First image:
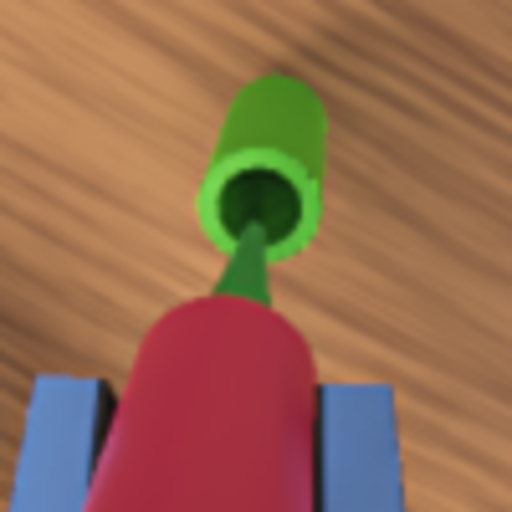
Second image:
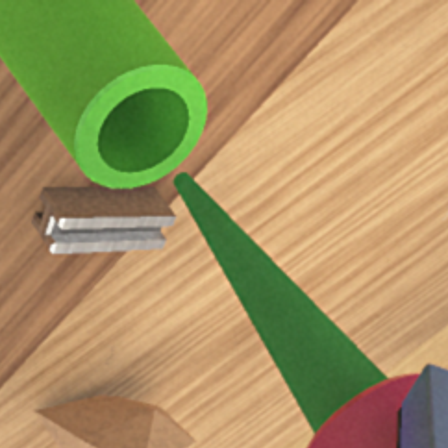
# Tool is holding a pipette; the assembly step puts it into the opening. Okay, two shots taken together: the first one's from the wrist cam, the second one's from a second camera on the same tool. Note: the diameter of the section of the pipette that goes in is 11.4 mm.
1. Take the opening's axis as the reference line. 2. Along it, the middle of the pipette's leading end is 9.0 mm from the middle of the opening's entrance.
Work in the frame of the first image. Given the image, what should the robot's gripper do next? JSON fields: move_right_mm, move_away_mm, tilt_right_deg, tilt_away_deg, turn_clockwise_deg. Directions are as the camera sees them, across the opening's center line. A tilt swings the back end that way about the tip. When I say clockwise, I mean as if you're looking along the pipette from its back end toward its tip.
{"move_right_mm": 0.0, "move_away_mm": 0.1, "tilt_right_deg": 0, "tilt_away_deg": 0, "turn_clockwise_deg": 0}
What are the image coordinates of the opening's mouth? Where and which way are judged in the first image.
(259, 207)
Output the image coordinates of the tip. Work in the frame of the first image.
(254, 229)
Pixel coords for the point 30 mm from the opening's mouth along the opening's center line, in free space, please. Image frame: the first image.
(242, 292)
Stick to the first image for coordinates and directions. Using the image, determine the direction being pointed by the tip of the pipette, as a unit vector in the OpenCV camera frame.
[0.00, -0.25, 0.97]
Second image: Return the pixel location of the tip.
(181, 179)
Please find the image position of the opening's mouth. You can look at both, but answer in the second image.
(144, 131)
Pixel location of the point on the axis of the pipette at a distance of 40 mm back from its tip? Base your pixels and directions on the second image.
(359, 416)
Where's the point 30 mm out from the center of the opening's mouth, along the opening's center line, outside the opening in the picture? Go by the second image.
(271, 298)
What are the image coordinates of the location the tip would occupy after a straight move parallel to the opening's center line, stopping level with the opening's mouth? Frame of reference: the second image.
(145, 131)
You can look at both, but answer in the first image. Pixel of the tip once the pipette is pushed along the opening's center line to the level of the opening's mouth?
(259, 207)
